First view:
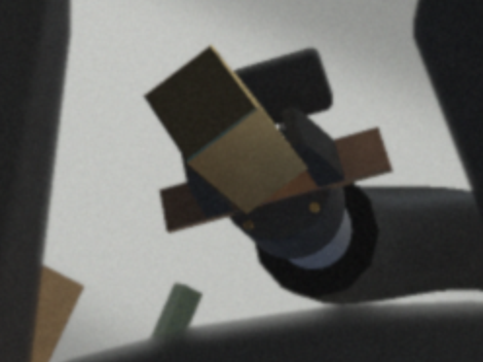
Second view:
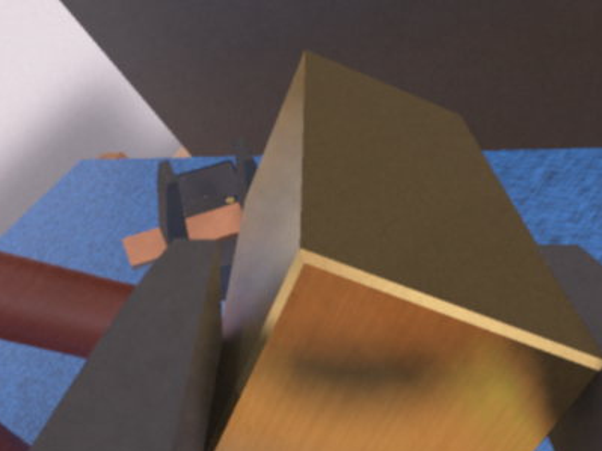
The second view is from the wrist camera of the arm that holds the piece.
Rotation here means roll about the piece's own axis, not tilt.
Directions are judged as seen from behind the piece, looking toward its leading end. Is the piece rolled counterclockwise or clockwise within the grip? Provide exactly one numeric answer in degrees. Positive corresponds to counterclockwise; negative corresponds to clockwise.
-21
